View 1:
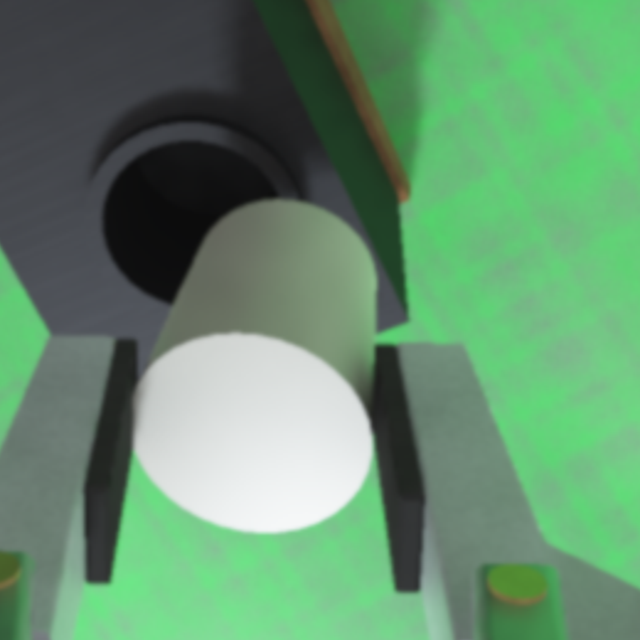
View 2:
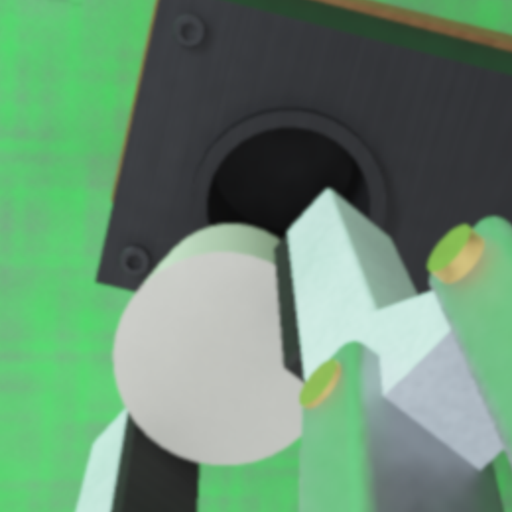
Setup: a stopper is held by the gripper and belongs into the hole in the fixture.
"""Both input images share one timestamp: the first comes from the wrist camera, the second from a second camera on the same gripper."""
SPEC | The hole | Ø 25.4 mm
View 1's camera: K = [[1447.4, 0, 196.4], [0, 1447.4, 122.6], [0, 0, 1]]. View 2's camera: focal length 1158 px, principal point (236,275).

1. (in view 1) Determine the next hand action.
Swing the stopper's back end 4.1° right and 6.1° toward the camera, pivoting on its leading end. Move the stopper 13.1 mm left and 1.8 mm away from the camera. Then push it straight in.
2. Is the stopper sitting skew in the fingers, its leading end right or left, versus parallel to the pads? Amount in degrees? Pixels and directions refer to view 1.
7.9° right
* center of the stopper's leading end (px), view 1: (285,278)
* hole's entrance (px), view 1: (193,226)
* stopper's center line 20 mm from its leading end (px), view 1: (264,371)
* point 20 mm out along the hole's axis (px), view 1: (177,294)
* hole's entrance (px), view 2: (288,207)
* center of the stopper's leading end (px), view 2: (232,301)
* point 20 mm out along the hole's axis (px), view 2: (292,246)
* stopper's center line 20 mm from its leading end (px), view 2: (227,335)
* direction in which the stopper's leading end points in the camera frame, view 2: [0.03, -0.20, 0.98]
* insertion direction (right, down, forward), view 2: [0.01, -0.32, 0.95]
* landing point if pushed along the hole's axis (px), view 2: (233,269)
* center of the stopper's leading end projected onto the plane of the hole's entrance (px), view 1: (290,229)
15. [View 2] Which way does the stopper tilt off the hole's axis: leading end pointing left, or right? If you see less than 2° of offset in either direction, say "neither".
neither
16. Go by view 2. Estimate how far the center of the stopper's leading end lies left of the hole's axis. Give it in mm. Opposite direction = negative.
+8.9
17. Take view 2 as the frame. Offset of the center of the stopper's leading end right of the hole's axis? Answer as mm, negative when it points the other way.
-8.9
